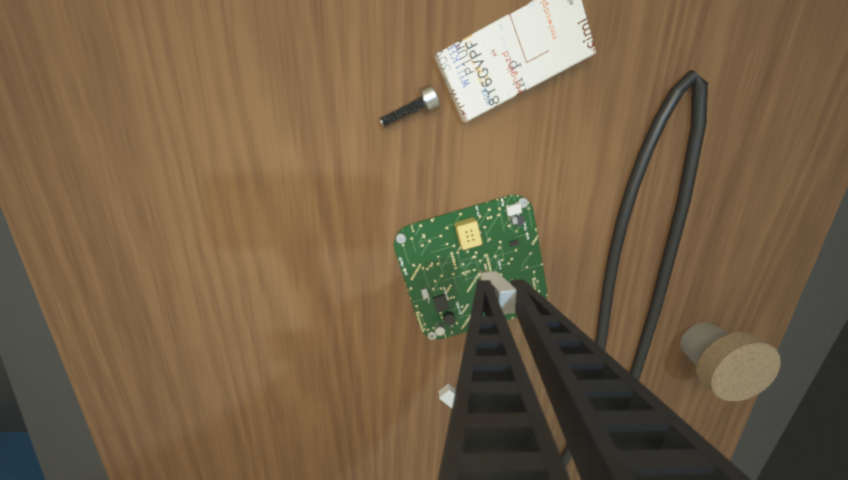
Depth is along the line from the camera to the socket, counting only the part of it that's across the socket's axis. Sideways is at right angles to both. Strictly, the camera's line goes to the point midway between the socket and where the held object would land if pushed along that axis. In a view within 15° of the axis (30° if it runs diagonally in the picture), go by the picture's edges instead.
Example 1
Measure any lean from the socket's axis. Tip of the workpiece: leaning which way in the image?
Left

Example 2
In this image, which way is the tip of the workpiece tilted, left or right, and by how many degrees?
Left, 6.9 degrees

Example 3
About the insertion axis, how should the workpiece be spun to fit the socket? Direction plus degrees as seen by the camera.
CCW 14.5°

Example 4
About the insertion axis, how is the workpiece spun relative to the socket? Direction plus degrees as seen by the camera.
CW 14.5°

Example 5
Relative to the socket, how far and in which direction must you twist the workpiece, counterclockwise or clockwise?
Twist it 14.5° counterclockwise.

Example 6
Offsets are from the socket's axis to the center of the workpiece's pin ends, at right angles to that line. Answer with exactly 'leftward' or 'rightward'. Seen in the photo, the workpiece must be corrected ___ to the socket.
rightward

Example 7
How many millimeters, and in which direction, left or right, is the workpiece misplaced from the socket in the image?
4.6 mm, left
